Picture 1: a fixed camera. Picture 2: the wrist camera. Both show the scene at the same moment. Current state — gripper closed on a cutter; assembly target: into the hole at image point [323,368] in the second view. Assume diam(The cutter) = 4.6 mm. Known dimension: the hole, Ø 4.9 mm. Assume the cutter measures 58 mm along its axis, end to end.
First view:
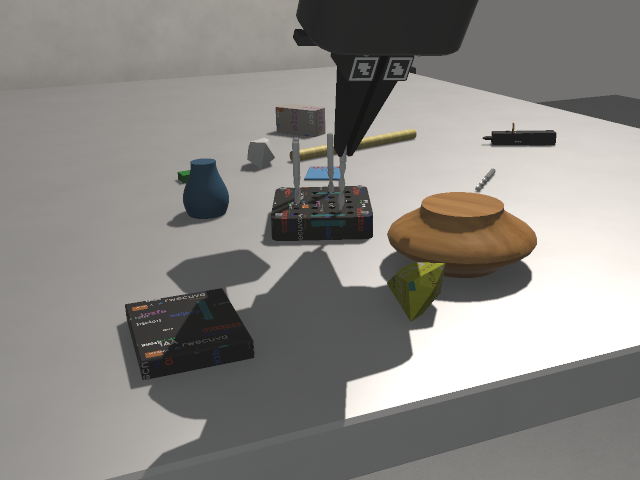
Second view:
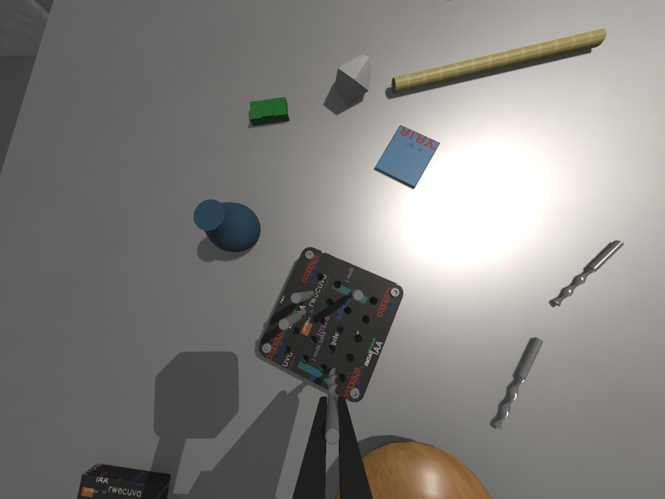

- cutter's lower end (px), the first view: (340, 209)
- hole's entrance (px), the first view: (332, 213)
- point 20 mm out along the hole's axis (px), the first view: (331, 184)
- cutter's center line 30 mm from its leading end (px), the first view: (342, 165)
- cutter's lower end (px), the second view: (332, 371)
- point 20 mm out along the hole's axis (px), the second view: (318, 383)
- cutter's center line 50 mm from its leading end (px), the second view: (332, 422)
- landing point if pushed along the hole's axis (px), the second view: (333, 369)
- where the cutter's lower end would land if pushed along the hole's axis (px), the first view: (340, 212)
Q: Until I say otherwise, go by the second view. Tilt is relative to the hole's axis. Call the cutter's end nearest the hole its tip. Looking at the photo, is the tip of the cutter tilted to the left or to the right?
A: To the left.
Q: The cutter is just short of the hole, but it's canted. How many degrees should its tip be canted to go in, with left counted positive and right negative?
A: -3.6°
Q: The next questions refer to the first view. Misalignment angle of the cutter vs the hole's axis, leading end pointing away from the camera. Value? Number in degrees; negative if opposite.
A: -2.0
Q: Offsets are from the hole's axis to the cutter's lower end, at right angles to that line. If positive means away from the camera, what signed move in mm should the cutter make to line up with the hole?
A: -2.0 mm
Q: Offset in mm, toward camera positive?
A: -2.0 mm
